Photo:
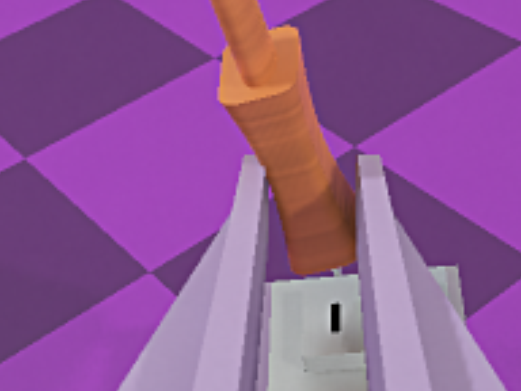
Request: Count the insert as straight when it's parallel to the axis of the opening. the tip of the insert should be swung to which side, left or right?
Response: left
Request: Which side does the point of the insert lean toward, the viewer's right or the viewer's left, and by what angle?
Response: The viewer's right, 9°
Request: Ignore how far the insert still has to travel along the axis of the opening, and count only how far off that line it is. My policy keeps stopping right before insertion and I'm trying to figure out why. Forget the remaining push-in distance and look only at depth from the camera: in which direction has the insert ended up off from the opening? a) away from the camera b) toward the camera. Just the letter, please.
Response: a
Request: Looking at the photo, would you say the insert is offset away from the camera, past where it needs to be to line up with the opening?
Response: Yes
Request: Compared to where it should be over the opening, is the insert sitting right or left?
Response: right
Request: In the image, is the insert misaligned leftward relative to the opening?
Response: No
